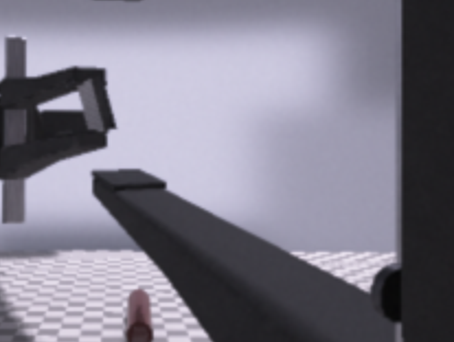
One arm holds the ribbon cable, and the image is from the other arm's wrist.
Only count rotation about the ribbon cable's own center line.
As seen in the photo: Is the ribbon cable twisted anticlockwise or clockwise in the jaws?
Anticlockwise
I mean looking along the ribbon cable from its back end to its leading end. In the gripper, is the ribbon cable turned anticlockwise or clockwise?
Clockwise
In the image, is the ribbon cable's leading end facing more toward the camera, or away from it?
Toward
